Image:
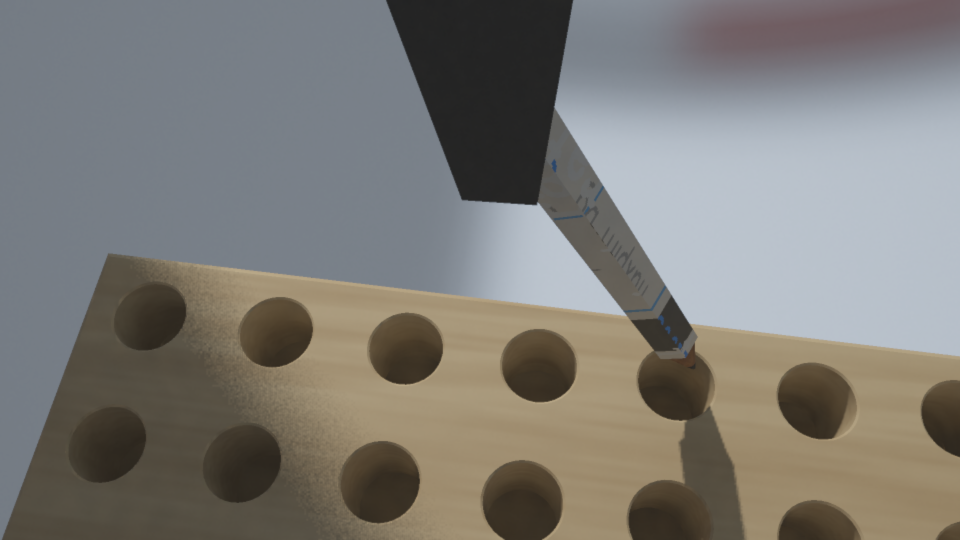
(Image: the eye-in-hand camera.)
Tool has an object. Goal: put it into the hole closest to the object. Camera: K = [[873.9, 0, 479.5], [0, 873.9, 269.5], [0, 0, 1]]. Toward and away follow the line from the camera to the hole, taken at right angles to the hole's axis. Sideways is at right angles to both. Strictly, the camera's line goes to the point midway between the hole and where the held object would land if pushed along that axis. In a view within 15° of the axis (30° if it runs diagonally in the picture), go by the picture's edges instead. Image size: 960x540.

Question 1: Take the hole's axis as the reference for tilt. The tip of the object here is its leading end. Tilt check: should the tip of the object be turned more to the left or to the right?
left
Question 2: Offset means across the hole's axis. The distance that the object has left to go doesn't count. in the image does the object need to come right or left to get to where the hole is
left
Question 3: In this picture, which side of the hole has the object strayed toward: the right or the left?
It has strayed toward the right.
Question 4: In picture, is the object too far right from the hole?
Yes
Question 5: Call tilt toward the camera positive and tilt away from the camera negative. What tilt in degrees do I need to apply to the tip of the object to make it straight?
+13°
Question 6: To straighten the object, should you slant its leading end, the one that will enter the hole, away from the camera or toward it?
toward
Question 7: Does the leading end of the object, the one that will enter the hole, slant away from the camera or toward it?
away
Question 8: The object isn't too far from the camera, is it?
Yes, it is.
